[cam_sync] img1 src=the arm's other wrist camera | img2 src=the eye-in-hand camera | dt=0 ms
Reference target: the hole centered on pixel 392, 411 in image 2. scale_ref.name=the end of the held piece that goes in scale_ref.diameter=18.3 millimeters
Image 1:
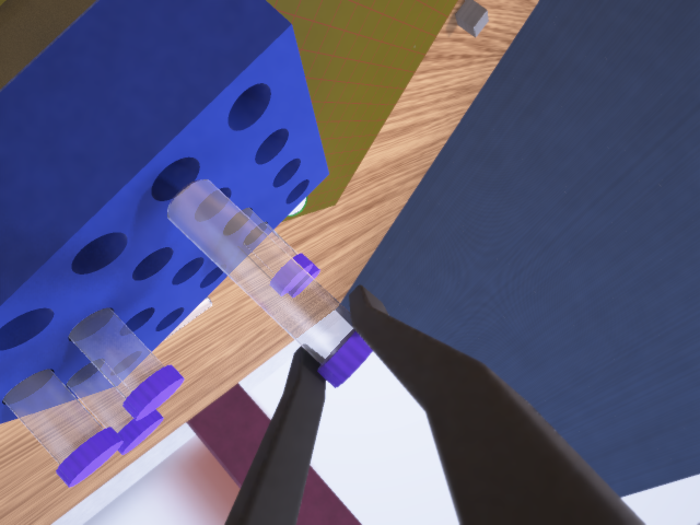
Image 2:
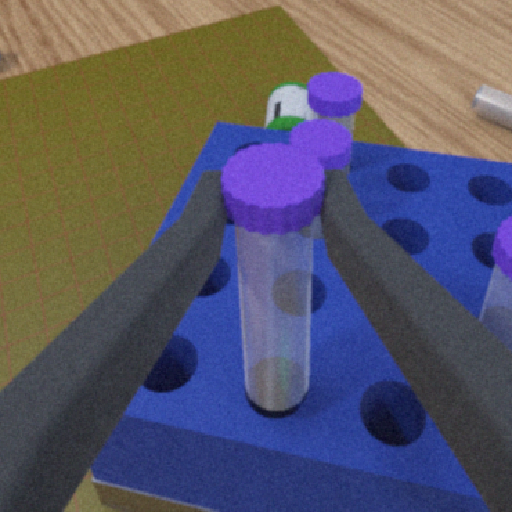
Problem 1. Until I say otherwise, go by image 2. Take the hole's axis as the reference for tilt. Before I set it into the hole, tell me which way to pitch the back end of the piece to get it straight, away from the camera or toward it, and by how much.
Toward the camera by 2°

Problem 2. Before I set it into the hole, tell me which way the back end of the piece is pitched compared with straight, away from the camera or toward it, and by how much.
Away from the camera by 2°

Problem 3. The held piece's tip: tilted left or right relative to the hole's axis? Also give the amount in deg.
Right, 1°

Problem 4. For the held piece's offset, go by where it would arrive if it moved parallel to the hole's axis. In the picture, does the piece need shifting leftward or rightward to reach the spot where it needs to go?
It needs shifting rightward.

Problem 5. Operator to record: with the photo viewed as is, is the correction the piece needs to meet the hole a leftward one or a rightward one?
Rightward

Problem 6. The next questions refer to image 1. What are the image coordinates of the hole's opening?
(100, 253)

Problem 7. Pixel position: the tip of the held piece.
(188, 198)

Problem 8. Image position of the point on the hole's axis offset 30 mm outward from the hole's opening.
(160, 316)

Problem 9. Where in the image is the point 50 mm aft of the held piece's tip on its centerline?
(298, 302)

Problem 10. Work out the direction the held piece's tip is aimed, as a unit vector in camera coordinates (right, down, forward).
[-0.73, -0.68, 0.06]

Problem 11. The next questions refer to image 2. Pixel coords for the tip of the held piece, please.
(277, 381)

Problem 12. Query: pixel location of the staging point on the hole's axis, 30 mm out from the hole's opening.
(405, 351)

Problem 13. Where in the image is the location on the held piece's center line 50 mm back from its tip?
(274, 259)

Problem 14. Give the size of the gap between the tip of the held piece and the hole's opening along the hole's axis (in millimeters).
9.8 mm

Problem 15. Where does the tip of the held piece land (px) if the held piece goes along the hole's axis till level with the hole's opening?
(277, 400)

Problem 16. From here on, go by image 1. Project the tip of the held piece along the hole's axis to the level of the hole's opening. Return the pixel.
(168, 178)

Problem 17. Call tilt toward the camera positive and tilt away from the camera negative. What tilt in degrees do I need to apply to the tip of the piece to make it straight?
-2°
